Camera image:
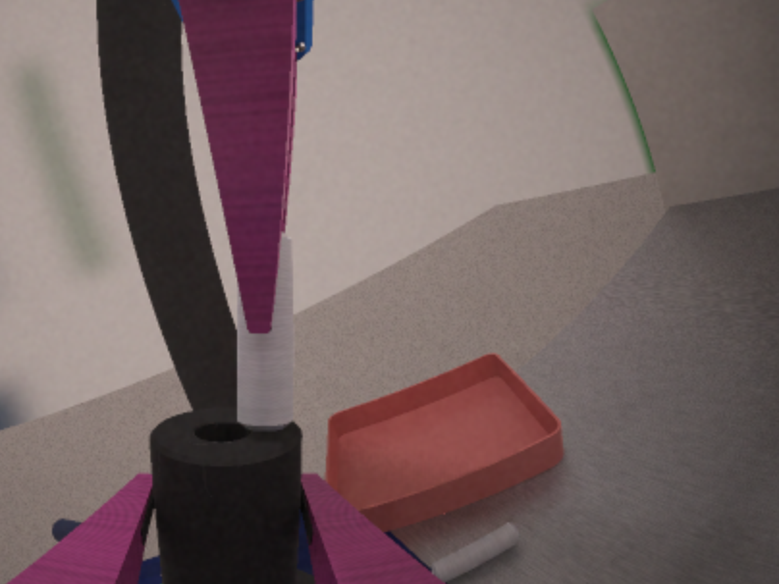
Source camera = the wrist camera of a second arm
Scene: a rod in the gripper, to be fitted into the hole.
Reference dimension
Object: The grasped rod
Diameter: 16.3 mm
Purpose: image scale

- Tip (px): [264, 425]
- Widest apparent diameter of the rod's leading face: 42 px
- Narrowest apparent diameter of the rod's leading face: 10 px
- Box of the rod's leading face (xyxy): [244, 420, 285, 431]
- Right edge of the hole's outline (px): [250, 430]
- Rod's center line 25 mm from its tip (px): [265, 343]
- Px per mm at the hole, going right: 3.4
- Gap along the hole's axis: 1.5 mm
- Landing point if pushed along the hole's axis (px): [264, 430]

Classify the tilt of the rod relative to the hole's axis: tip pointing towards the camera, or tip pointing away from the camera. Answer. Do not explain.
Towards

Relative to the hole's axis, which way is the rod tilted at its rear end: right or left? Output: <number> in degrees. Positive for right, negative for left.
1.6
